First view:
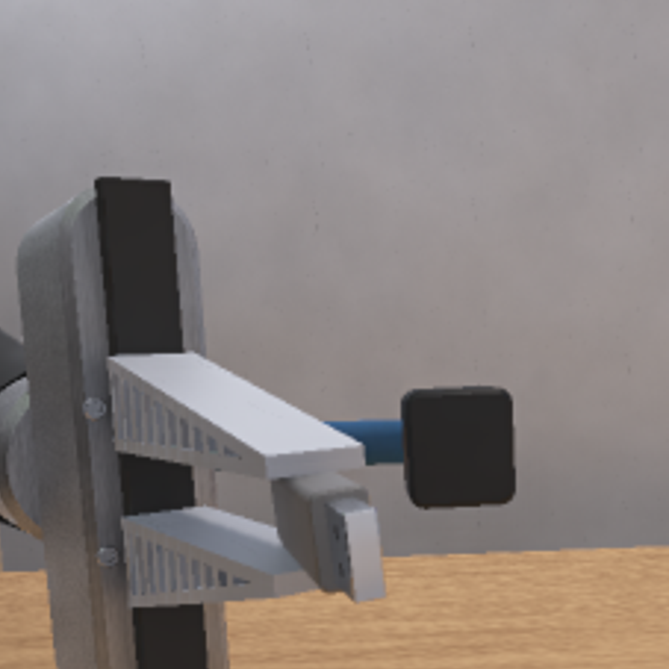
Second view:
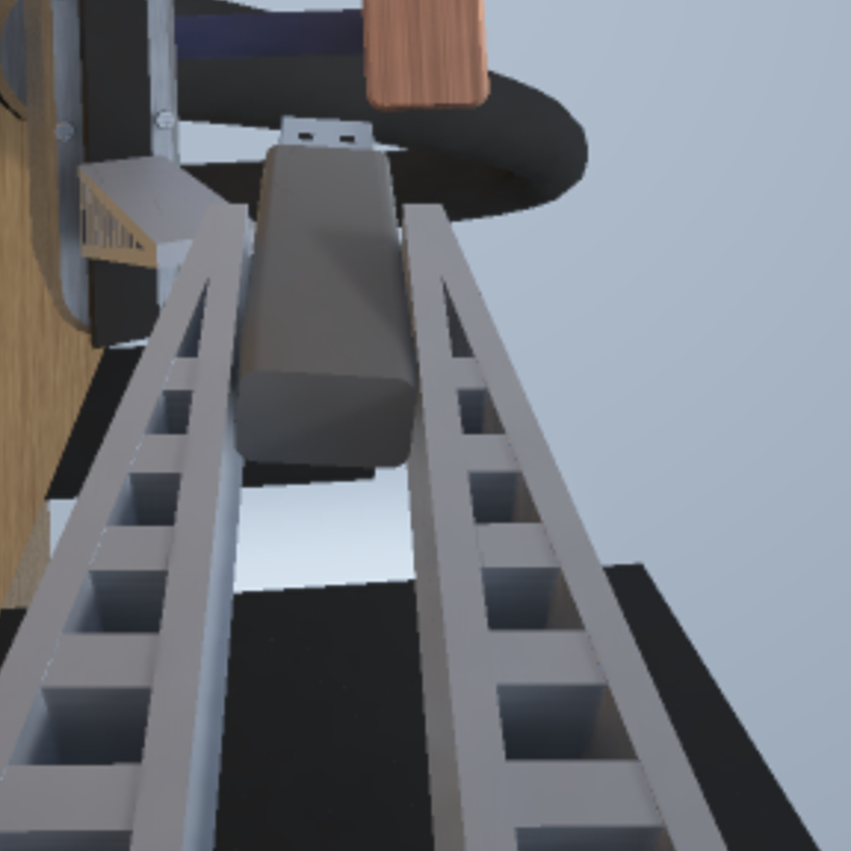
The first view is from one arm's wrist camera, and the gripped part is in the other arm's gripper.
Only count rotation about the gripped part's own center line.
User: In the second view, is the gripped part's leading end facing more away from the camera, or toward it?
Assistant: away
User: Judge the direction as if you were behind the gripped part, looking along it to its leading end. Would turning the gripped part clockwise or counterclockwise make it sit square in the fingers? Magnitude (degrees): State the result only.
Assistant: 4° counterclockwise
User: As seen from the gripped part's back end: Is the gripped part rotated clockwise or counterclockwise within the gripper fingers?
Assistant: clockwise
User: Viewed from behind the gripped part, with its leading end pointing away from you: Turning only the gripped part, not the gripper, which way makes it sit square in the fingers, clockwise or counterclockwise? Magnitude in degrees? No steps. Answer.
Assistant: 4° counterclockwise
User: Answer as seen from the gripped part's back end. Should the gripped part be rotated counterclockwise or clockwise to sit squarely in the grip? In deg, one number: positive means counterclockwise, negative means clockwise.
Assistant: 4
